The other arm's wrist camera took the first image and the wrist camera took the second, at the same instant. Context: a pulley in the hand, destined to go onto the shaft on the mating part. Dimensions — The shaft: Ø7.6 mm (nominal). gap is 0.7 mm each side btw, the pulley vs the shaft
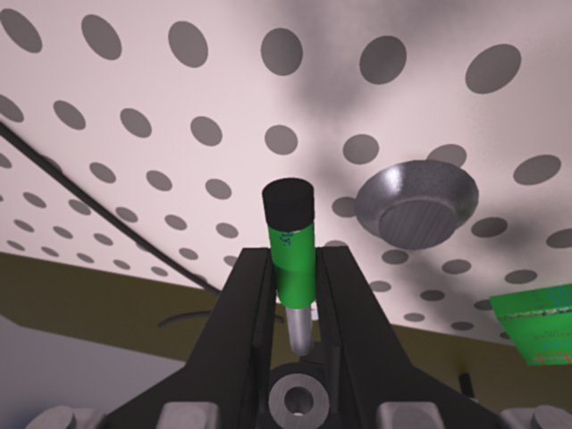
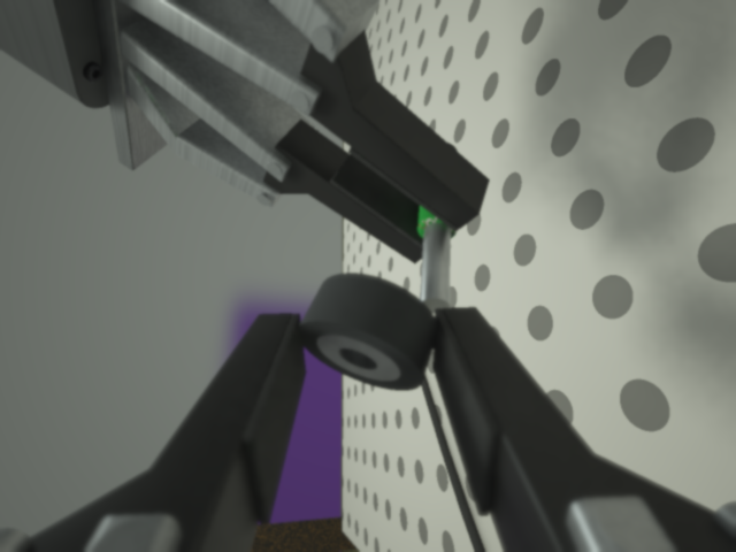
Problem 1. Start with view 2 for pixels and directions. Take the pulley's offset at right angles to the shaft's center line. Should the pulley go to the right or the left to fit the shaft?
It should go to the right.
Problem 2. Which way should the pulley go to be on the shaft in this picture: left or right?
right
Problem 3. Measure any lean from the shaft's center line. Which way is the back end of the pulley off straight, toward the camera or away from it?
Toward the camera, by 2°.
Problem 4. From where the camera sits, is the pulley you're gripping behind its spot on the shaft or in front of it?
In front
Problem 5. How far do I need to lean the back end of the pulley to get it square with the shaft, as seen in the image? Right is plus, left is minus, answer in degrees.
13°
